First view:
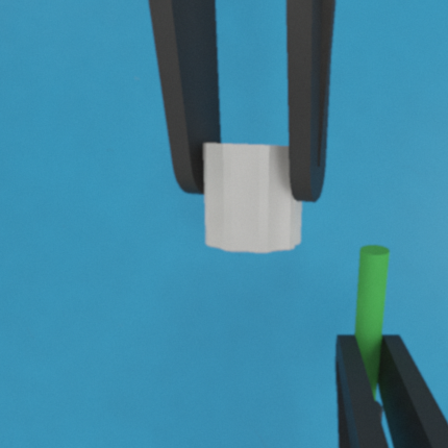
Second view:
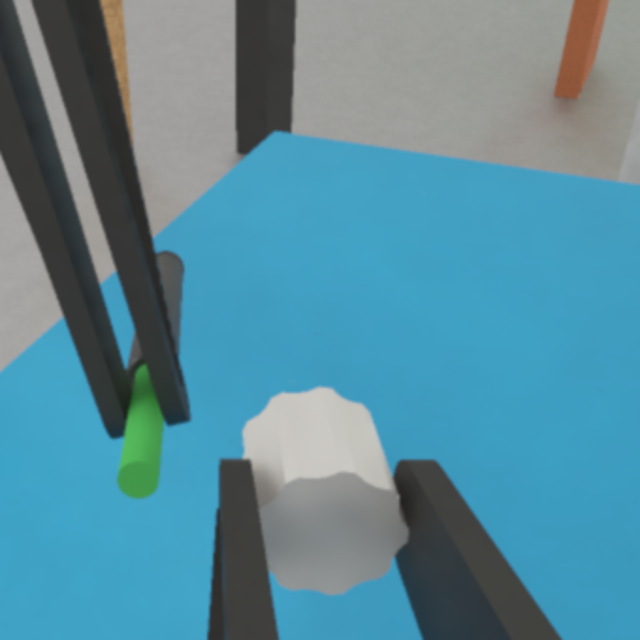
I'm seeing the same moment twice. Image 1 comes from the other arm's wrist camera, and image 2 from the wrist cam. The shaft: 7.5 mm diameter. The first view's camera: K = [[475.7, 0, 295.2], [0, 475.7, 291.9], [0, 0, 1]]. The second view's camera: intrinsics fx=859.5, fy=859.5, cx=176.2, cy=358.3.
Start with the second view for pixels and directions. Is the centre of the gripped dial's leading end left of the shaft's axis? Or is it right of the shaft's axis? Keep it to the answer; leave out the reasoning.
right
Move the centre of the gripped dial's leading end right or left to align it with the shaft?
left
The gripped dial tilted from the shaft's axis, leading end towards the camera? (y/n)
yes
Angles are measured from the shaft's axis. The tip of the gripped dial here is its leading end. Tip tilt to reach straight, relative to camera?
9° away from the camera.
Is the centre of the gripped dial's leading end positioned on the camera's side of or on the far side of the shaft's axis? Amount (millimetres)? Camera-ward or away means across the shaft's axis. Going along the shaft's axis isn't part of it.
camera's side, 5.8 mm
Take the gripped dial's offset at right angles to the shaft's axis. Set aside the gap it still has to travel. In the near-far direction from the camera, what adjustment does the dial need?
Move it farther from the camera.
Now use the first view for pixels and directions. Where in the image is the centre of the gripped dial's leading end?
(253, 242)
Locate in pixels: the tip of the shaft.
(374, 249)
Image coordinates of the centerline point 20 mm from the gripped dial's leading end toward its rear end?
(253, 160)
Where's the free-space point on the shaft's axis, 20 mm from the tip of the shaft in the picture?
(381, 169)
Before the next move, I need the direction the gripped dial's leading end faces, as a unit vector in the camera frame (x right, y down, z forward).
[-0.03, 0.96, 0.29]
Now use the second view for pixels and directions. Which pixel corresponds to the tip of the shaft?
(138, 480)
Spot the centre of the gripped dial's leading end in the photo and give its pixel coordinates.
(308, 445)
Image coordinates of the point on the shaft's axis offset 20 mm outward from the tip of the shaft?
(129, 541)
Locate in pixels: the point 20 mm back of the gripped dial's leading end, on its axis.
(325, 520)
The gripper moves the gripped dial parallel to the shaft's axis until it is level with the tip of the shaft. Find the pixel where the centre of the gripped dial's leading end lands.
(307, 440)
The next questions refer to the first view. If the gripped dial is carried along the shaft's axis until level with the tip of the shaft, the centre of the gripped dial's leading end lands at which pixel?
(253, 250)
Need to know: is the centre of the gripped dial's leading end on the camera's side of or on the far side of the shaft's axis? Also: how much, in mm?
camera's side, 1.6 mm
